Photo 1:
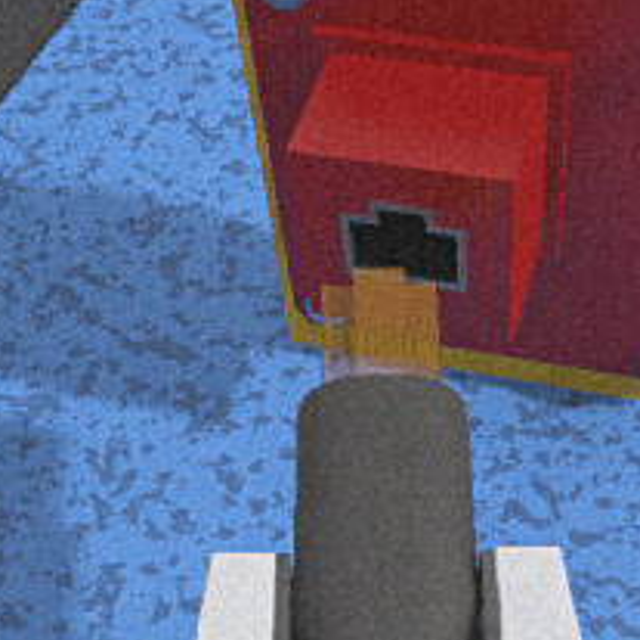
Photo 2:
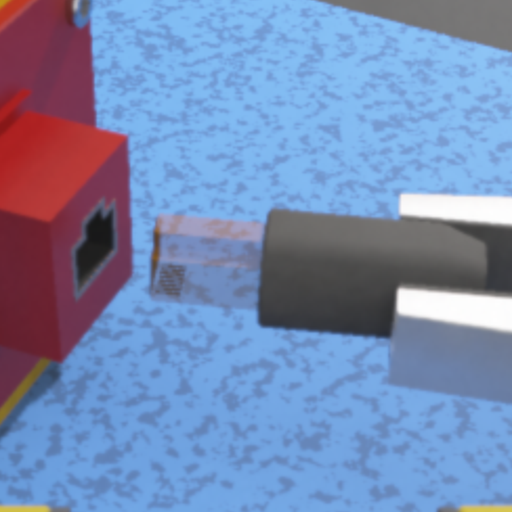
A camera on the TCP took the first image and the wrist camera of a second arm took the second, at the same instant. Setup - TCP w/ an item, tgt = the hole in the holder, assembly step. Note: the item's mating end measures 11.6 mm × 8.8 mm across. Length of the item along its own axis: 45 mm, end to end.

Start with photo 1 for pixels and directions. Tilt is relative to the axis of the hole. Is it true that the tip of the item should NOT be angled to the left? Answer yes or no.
yes

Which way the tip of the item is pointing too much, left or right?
It points too much to the left.

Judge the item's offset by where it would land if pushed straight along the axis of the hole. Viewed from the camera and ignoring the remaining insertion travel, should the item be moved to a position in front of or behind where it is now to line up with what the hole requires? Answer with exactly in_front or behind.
behind

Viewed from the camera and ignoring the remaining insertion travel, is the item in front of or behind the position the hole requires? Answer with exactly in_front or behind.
in_front

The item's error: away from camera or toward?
Toward the camera.

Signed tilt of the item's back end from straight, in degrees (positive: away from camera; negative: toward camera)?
-4.6°

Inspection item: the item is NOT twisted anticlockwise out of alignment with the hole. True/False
True

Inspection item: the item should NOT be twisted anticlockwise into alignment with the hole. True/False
False
